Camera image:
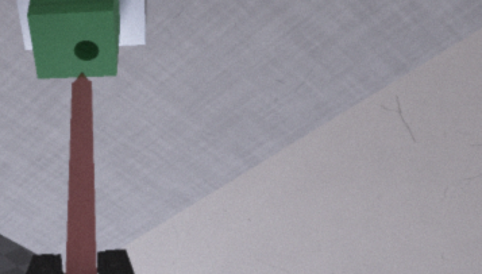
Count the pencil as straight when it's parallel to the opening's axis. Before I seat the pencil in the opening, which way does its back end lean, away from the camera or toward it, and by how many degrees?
Toward the camera, by 20 degrees.

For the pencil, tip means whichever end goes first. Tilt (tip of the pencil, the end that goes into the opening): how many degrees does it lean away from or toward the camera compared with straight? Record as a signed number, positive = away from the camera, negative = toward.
20°

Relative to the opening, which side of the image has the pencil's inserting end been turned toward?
Left

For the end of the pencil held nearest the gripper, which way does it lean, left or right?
right

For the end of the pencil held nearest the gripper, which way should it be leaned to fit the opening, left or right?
left
